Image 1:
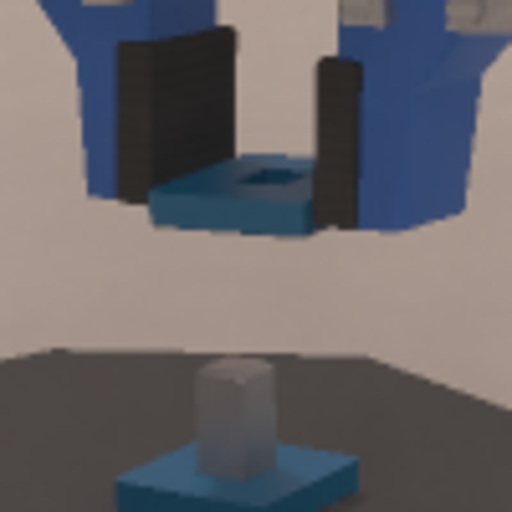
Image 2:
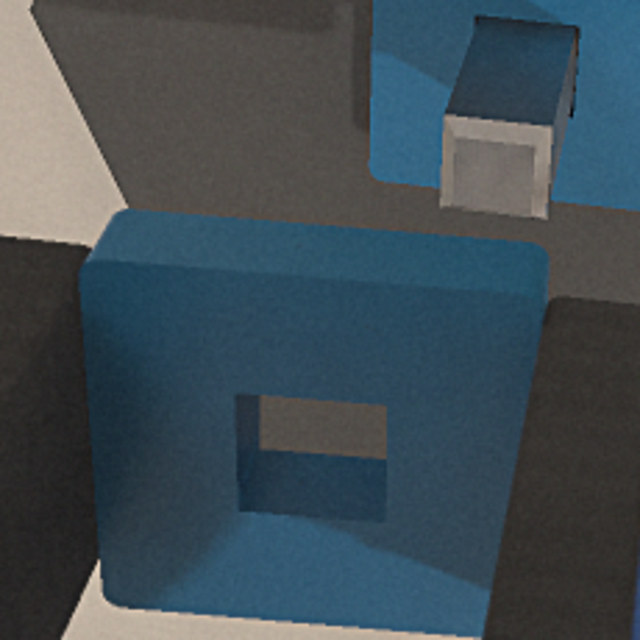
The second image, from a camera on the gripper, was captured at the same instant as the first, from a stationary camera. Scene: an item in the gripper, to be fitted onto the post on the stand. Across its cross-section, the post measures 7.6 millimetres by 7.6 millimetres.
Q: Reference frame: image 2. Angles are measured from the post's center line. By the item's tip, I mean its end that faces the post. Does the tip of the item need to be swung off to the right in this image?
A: Yes.

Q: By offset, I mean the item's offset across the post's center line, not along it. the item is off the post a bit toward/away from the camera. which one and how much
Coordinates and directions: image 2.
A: away, 3.1 mm

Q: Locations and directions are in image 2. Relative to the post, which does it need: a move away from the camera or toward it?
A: toward

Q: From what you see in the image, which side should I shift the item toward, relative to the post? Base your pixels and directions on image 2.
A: The right
